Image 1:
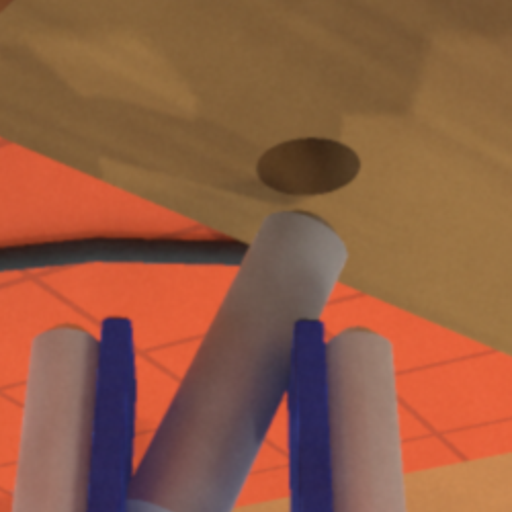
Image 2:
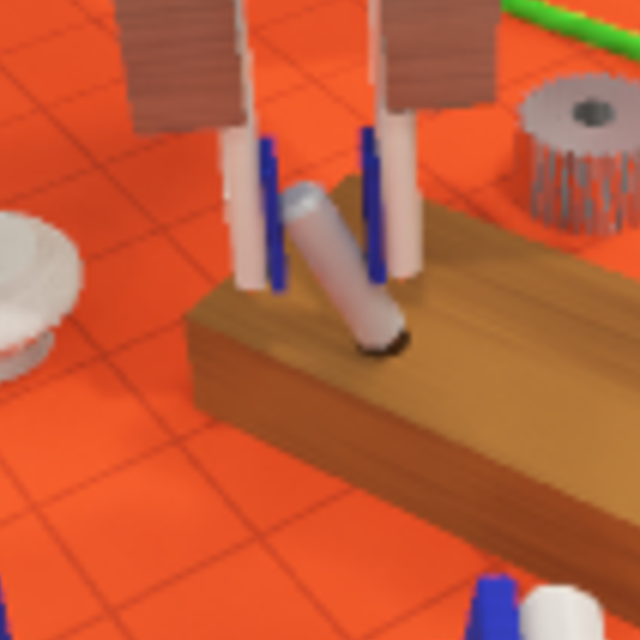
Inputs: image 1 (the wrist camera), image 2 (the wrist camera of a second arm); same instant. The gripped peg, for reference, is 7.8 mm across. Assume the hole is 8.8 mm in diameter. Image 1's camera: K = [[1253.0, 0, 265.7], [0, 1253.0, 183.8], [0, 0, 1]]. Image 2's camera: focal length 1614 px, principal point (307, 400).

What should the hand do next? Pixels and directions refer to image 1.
Swing the gripped peg's rear end 24° to the right and 4° further from the camera, pivoting on its leading end. Shift the gripped peg 3.5 mm nearer to the camera. Then guide it straight in.
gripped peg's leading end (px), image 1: (310, 229)
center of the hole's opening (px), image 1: (308, 167)
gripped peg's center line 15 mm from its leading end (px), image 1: (239, 375)
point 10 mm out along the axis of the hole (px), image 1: (313, 271)
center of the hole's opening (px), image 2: (382, 339)
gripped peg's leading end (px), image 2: (385, 335)
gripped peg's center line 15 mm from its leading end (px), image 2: (341, 266)
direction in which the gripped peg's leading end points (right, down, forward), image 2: [0.46, 0.65, 0.61]
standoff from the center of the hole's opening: 3.9 mm
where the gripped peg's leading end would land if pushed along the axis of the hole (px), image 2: (385, 354)
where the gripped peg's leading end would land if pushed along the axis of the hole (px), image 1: (308, 190)
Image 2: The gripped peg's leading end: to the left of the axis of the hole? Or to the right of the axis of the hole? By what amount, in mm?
right, 0.5 mm
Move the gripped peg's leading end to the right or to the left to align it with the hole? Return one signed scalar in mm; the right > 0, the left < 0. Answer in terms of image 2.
-0.5
